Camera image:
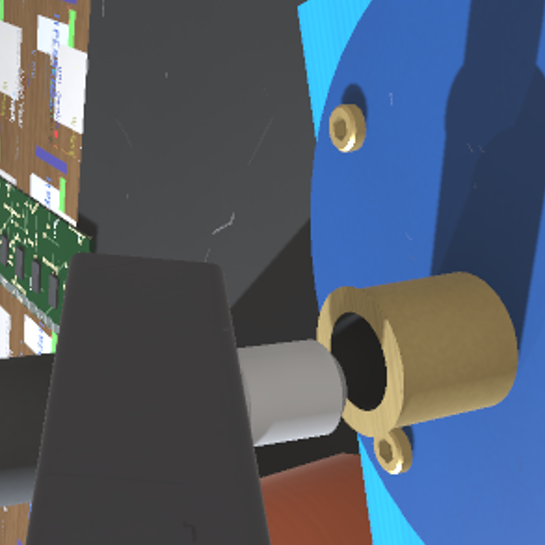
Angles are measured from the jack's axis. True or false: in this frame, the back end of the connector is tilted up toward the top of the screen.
True

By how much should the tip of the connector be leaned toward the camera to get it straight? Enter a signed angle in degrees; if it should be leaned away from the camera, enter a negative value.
2°

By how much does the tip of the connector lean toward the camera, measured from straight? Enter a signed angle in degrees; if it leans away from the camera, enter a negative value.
-2°

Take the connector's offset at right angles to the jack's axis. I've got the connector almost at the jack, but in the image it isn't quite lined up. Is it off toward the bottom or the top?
bottom

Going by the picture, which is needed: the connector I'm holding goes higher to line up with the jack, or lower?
higher

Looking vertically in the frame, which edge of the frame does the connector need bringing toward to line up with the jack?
The top edge

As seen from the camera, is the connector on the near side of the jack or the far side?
far
